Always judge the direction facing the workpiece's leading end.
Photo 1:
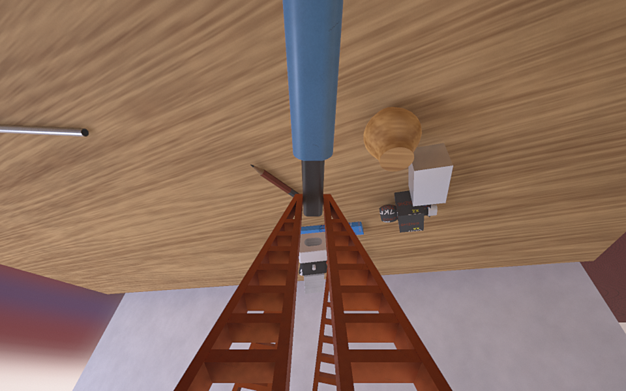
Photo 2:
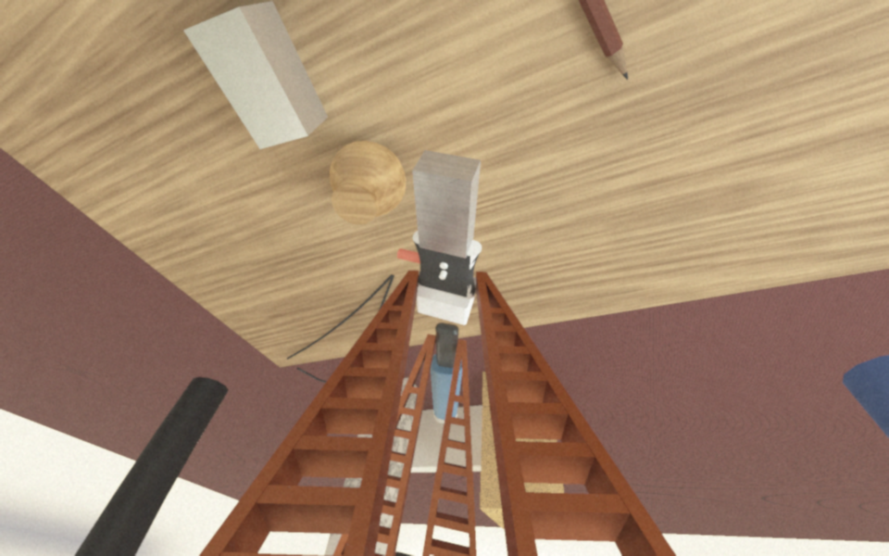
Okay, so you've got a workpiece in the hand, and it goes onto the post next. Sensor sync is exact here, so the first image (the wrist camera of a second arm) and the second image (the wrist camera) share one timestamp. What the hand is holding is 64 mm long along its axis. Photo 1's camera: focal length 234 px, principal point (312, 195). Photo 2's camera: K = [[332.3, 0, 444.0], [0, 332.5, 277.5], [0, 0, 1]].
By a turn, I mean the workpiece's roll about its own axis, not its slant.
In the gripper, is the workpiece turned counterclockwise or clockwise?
counterclockwise
